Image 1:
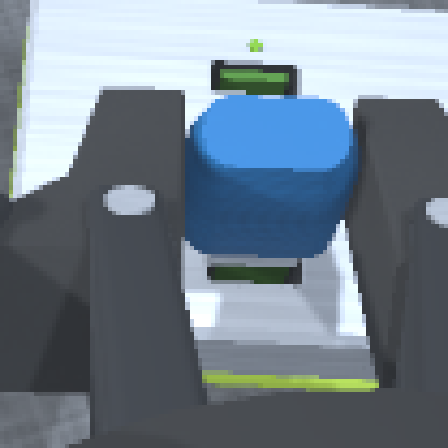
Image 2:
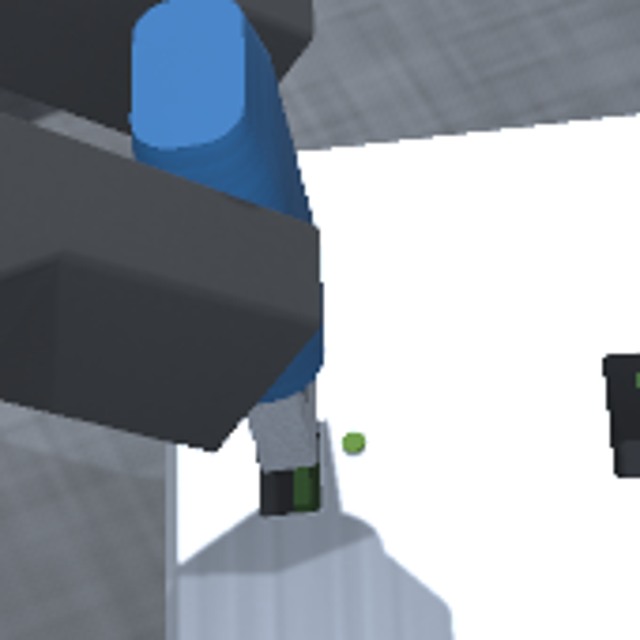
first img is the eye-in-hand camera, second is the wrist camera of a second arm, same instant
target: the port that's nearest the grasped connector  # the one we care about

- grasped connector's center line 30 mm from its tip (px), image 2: (213, 155)
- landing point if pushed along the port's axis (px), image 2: (295, 440)
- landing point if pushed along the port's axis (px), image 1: (247, 260)
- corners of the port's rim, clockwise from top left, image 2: (255, 392), (317, 385), (321, 511), (258, 518)
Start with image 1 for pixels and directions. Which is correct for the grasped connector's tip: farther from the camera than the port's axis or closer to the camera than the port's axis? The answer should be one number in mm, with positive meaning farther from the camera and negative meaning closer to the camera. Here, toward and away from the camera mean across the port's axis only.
0.3
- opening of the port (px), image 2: (288, 450)
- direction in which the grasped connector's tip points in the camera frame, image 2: [0.17, 0.69, 0.71]
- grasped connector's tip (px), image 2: (289, 412)
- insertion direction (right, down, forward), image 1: [-0.06, 0.47, 0.88]
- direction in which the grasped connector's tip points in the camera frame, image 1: [-0.02, 0.43, 0.90]
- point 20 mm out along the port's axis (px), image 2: (251, 296)
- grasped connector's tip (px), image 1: (250, 250)
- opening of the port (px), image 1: (254, 265)
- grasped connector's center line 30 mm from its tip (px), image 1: (269, 164)
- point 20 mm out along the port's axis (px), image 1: (274, 207)
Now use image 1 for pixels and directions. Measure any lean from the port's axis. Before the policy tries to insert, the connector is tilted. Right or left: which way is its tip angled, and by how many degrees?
Right, 2 degrees
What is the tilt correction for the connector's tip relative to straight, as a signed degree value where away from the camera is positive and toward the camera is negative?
-3°
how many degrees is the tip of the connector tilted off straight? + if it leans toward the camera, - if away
-3°
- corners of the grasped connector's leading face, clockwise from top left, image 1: (205, 232), (296, 235), (296, 268), (204, 265)
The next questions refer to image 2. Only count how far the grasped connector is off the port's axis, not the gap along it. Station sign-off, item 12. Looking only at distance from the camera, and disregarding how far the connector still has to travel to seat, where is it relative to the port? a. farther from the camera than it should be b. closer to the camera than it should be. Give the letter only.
a
